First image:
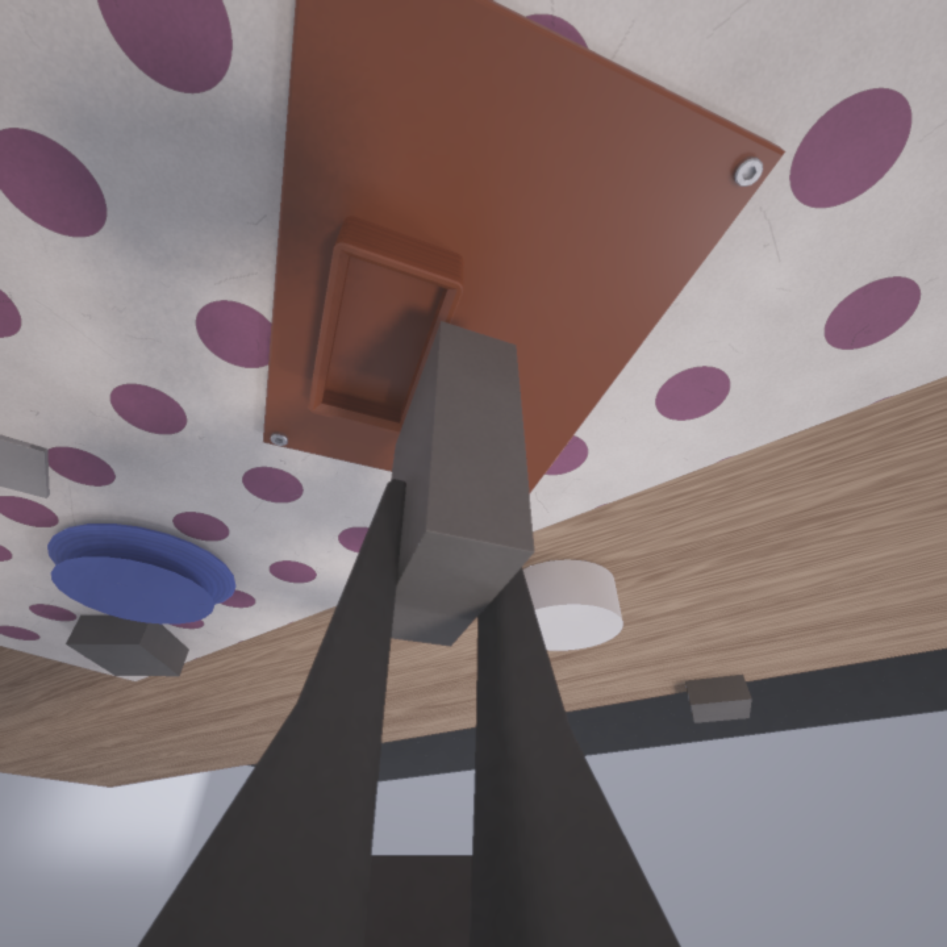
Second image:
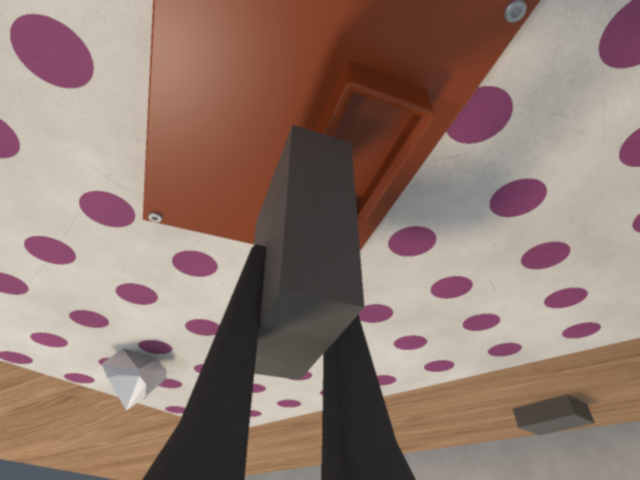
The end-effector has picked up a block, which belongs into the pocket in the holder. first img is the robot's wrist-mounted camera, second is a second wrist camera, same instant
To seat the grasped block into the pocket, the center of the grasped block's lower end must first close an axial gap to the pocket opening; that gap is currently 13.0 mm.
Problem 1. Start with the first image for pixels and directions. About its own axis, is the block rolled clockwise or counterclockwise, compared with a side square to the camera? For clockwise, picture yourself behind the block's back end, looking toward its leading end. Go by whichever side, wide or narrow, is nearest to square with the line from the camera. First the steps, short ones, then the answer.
Across its leading end, its midline runs from (415,390) to (482,408)
Square to the camera, that would run from (414,397) to (485,401)
So it's rolled about 16° clockwise
=> clockwise
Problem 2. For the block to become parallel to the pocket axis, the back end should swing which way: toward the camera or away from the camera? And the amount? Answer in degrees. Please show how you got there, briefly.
Leading end at (449,399)
50 mm back along its center line: (441,589)
If it were straight, that would be at (441,589)
The difference has a component of 0.0 px toward the camera
At about 2.7 px/mm, that's 0.0 / 2.7 = 0.0 mm
Its back end leans asin(0.0 / 50) = 0° that way
=> 0°
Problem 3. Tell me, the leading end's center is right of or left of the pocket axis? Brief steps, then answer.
Leading end at (449,399), pocket at (377,356)
Gap along the axis ≈ 13.0 mm
Pushed straight in, it lands at (451,365)
Its miss has a component of 74.7 px right
Scale that way ≈ 3.97 px/mm
Offset = 74.7 / 3.97 = 18.8 mm
=> right
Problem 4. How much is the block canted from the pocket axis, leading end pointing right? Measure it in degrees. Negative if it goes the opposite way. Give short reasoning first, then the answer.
Leading end at (449,399)
50 mm back along its center line: (441,589)
If it were straight, that would be at (441,589)
The difference has a component of 0.0 px right
At about 5.63 px/mm, that's 0.0 / 5.63 = 0.0 mm
Its back end leans asin(0.0 / 50) = 0° that way
=> 0
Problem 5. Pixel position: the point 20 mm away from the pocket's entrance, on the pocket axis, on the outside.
(366,410)
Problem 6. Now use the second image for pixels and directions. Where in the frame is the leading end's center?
(299,185)
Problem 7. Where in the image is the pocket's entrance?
(357,165)
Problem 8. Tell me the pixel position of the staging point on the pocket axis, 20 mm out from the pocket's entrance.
(361,208)
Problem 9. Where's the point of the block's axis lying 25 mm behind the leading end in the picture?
(296,249)
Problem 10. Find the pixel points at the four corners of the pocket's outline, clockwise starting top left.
(354,95), (423,119), (359,217), (303,202)
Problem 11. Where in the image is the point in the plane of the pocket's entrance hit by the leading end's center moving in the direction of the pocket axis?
(300,158)
